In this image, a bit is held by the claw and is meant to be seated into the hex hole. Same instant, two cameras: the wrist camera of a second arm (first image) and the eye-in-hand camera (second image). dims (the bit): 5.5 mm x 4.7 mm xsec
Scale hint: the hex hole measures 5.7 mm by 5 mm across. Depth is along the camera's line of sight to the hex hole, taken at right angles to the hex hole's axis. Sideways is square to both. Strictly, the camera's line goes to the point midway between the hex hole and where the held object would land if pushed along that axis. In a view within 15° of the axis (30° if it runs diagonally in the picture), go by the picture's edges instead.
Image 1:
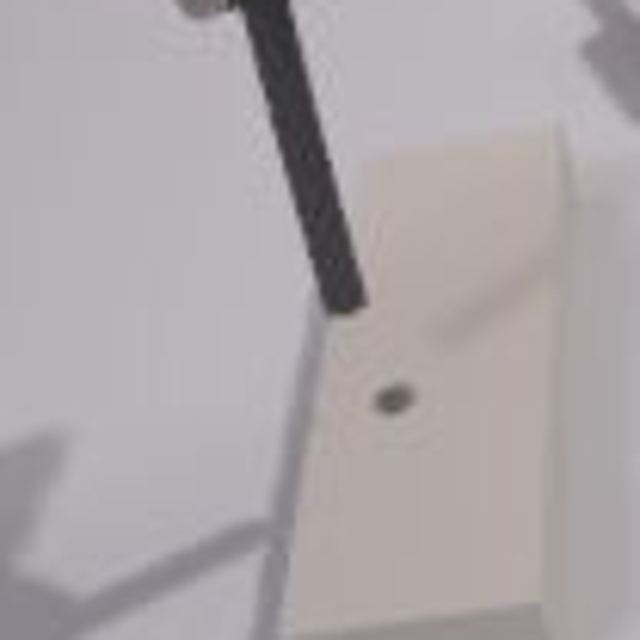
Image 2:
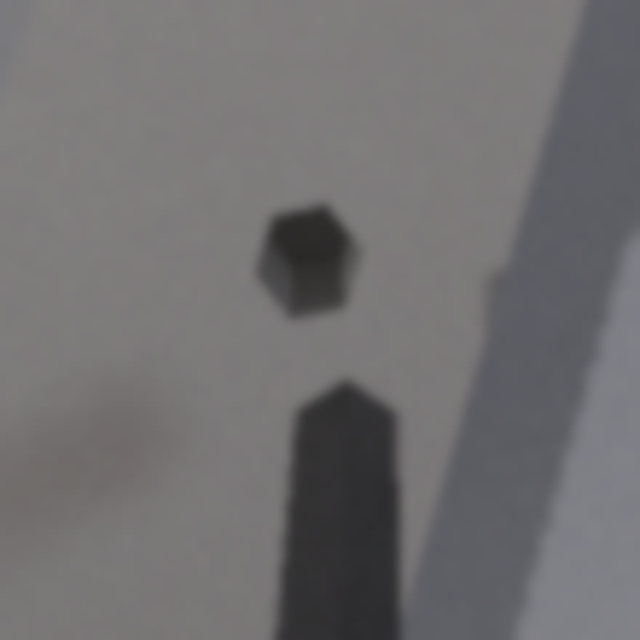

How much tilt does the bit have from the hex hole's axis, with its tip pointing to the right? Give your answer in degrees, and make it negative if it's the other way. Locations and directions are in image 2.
1.8

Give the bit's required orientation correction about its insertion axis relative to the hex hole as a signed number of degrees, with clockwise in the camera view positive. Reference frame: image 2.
19.1°

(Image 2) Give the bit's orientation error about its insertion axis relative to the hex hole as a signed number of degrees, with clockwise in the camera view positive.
-19.1°

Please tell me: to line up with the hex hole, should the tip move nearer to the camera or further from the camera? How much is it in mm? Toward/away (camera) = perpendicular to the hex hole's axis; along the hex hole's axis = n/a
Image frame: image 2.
nearer, 2.9 mm

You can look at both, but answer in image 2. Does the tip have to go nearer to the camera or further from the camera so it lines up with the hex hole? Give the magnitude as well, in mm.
nearer, 2.9 mm
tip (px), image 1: [345, 305]
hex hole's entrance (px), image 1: [394, 399]
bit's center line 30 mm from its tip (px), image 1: [282, 72]
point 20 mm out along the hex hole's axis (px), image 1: [349, 258]
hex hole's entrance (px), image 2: [308, 261]
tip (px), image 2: [346, 442]
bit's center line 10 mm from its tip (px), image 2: [342, 556]
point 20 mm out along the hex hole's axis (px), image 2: [307, 451]
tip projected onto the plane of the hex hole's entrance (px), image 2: [343, 324]
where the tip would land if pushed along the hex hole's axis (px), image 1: [374, 390]
